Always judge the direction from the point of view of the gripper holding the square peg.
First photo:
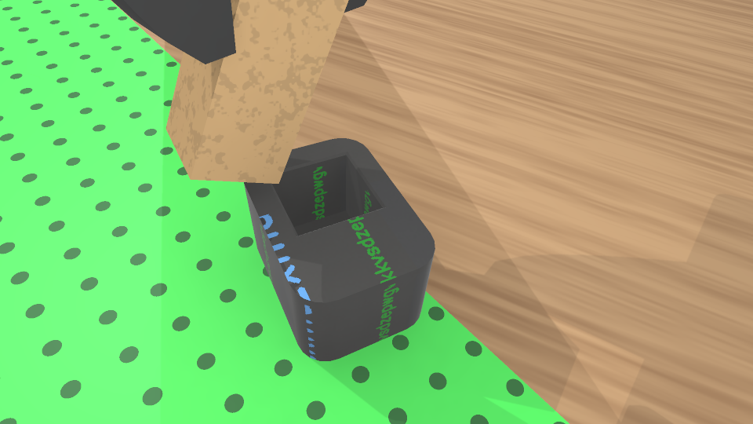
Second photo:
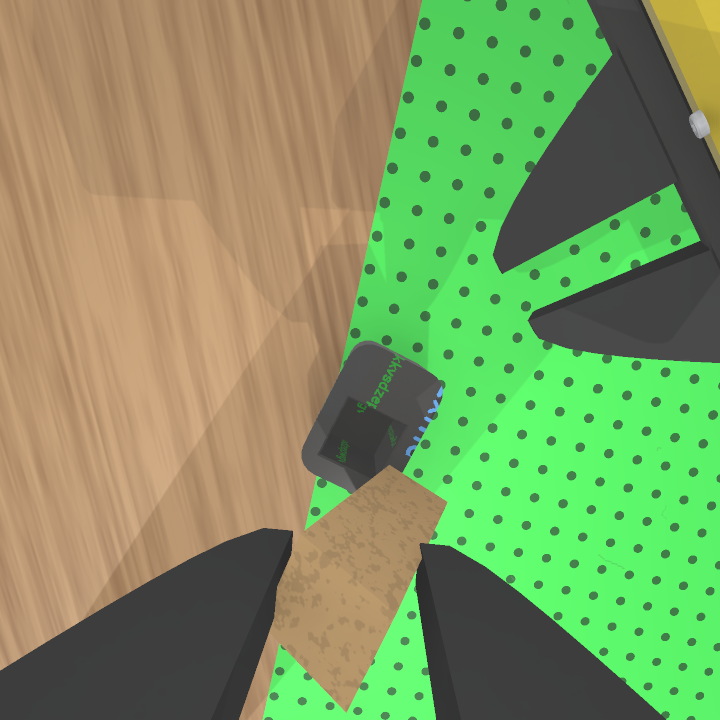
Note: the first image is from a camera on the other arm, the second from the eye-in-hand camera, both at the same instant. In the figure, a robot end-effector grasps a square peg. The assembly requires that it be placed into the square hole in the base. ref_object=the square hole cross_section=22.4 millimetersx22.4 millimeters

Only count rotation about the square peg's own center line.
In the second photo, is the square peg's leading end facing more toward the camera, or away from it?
Away
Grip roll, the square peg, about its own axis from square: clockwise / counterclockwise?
Clockwise
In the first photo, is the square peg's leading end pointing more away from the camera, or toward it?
Away
